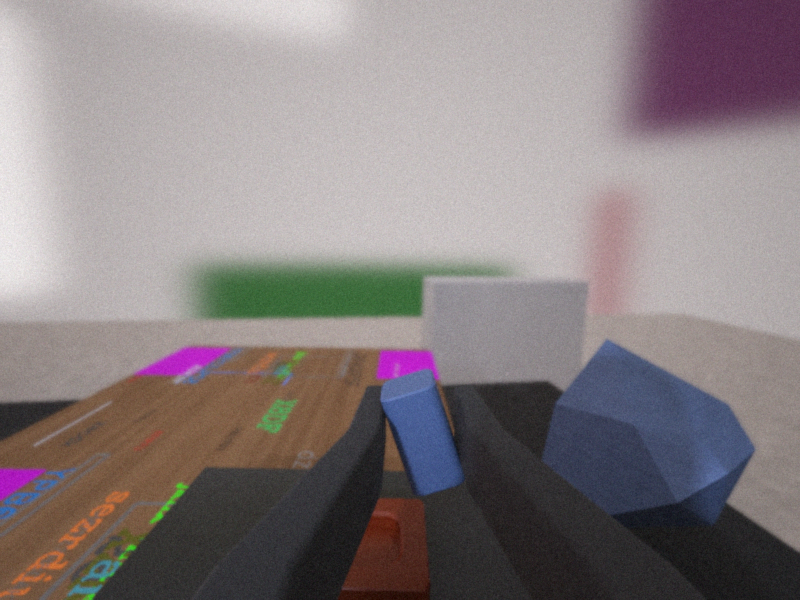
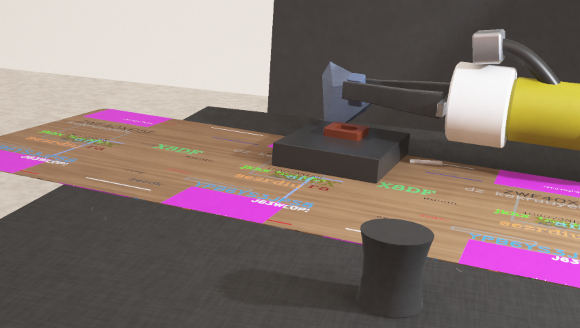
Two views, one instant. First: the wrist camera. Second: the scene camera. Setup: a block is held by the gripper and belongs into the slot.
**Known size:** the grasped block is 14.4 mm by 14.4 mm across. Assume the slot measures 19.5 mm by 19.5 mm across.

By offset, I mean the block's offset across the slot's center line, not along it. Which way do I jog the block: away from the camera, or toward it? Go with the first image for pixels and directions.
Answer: away
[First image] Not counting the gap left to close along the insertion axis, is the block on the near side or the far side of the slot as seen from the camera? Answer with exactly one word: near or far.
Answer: near
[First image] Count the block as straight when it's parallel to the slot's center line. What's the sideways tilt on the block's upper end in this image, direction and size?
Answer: Left, 19.0°
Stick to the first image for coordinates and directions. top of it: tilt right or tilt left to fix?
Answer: right
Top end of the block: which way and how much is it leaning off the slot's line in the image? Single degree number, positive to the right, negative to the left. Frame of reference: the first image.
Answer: -19.0°
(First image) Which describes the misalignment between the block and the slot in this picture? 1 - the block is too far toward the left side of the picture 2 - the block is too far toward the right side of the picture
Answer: 2
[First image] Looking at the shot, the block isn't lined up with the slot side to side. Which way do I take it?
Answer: Left
